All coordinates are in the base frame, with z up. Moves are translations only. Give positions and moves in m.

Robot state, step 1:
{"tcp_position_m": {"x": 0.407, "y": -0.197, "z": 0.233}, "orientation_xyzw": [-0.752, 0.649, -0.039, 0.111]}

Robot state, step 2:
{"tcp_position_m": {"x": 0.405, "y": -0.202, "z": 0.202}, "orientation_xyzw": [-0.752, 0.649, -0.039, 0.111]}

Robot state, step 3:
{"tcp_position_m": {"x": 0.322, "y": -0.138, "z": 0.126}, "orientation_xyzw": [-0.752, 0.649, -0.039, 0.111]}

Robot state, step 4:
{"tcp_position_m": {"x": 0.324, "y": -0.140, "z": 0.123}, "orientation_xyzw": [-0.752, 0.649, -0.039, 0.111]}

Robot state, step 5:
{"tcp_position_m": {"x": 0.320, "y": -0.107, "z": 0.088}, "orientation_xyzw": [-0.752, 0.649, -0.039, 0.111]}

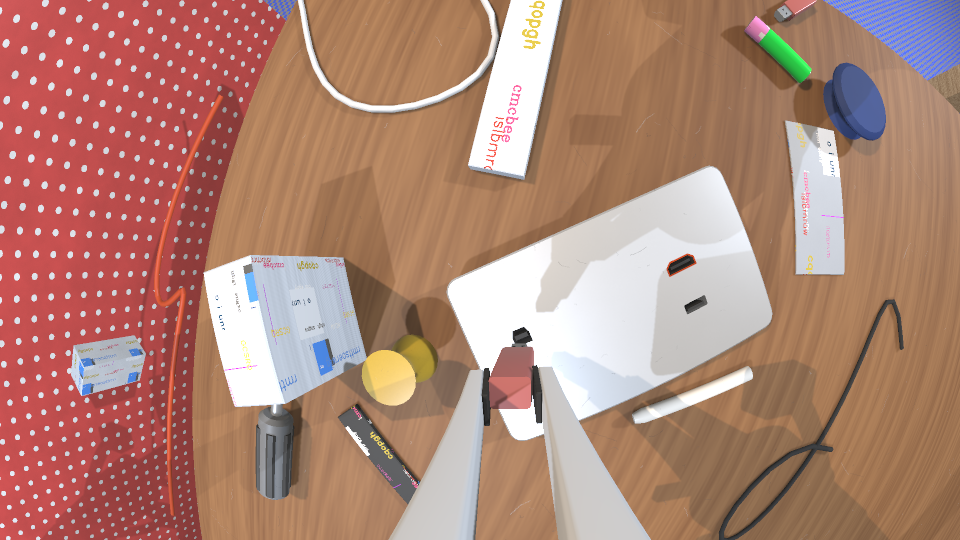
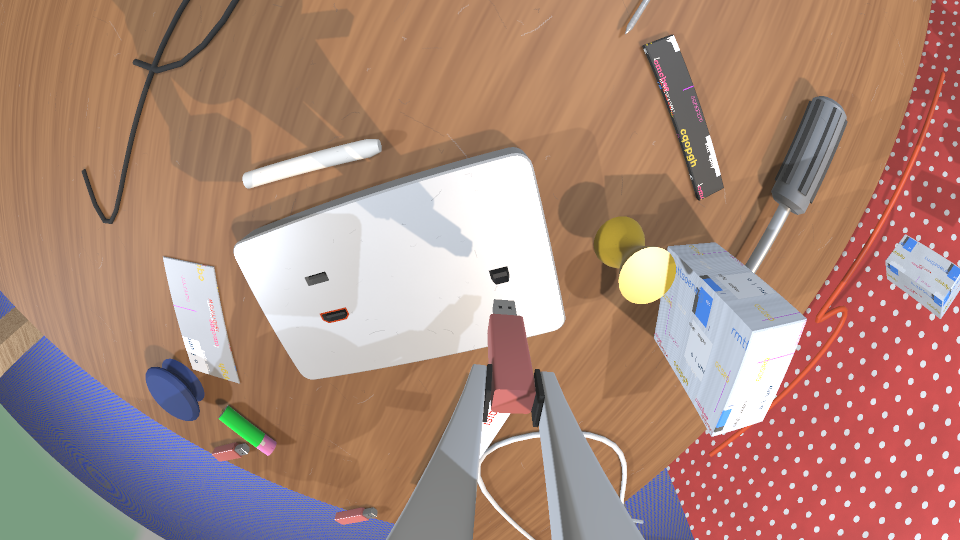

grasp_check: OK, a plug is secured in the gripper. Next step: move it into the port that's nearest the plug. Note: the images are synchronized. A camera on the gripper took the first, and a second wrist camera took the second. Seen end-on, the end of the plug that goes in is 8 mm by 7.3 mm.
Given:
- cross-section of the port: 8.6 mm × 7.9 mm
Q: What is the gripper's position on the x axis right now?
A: 0.320
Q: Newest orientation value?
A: [-0.752, 0.649, -0.039, 0.111]
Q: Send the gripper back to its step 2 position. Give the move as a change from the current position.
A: {"x": 0.085, "y": -0.095, "z": 0.114}
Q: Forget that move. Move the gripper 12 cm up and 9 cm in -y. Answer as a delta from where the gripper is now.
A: {"x": 0.000, "y": -0.090, "z": 0.120}
